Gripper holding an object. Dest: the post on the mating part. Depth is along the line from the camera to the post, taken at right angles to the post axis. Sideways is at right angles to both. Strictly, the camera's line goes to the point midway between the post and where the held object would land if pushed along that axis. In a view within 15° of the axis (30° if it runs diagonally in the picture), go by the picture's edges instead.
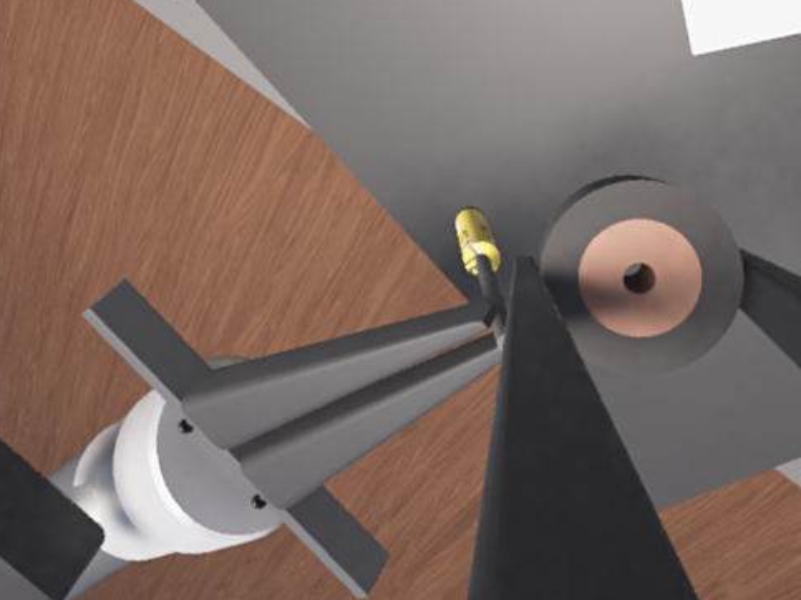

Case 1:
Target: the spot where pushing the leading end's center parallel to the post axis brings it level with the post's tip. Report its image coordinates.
(622, 256)

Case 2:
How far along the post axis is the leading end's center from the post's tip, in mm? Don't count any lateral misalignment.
3.5 mm

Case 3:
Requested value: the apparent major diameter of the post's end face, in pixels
21 px

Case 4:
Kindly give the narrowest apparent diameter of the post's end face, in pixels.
20 px

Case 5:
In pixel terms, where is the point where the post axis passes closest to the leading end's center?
(509, 350)

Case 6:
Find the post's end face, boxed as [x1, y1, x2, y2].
[497, 333, 518, 353]

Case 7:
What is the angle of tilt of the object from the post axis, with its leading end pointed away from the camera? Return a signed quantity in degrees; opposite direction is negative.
10

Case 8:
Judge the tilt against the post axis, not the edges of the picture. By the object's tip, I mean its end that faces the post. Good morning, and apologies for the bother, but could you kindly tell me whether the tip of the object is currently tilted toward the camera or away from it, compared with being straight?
Away

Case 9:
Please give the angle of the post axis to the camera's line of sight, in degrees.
22 degrees

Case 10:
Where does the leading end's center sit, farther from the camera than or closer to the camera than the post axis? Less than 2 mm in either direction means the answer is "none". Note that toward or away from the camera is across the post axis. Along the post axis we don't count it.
Closer

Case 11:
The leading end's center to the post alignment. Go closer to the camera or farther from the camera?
Farther

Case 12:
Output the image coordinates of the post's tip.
(507, 343)

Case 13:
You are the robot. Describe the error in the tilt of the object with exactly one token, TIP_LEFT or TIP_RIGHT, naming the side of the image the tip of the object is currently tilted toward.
TIP_RIGHT

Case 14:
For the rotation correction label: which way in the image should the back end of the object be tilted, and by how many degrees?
Right, 4°

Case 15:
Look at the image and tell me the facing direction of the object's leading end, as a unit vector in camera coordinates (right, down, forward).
[0.17, -0.09, 0.98]

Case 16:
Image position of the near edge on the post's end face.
(502, 335)

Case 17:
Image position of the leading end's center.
(626, 261)
